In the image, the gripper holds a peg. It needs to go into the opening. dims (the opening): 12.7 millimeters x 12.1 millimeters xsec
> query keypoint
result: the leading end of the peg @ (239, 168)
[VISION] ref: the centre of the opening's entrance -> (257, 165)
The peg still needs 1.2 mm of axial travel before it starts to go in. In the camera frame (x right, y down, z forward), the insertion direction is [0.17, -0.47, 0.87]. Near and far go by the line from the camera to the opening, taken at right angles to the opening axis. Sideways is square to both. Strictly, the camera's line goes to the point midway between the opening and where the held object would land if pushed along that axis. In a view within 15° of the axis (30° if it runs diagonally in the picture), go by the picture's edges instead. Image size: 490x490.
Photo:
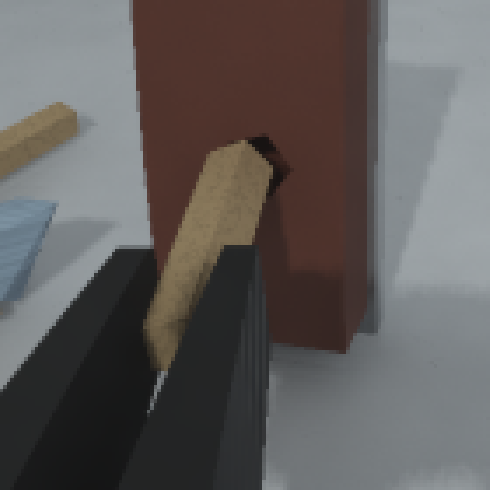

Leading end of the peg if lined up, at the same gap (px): (255, 168)
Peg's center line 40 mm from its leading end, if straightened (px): (144, 280)
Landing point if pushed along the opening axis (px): (242, 165)

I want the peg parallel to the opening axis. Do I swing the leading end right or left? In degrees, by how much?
Right, 12°

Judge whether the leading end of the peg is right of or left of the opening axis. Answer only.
Left

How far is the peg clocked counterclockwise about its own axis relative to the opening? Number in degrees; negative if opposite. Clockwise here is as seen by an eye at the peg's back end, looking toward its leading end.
3
